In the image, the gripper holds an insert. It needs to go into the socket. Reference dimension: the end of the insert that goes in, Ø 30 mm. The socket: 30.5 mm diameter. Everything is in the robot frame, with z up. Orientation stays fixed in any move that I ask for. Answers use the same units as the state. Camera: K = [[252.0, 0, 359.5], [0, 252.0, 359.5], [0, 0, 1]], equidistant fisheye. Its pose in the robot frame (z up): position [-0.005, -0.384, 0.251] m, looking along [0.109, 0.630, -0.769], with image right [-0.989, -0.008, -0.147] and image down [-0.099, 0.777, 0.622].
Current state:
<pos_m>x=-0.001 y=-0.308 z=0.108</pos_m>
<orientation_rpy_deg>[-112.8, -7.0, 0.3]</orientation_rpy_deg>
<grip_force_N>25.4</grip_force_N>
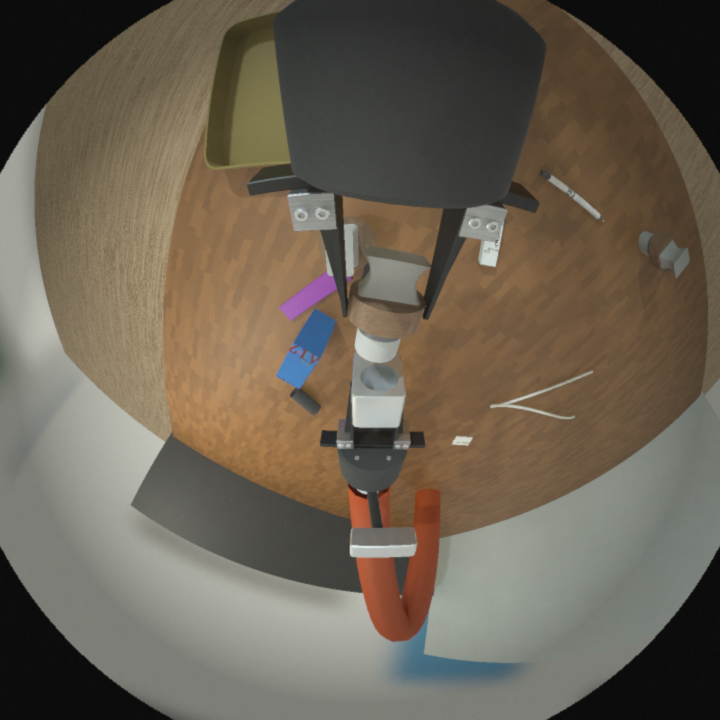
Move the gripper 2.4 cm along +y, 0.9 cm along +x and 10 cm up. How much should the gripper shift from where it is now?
x=0.009 y=0.024 z=0.100
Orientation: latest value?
[-112.8, -7.0, 0.3]
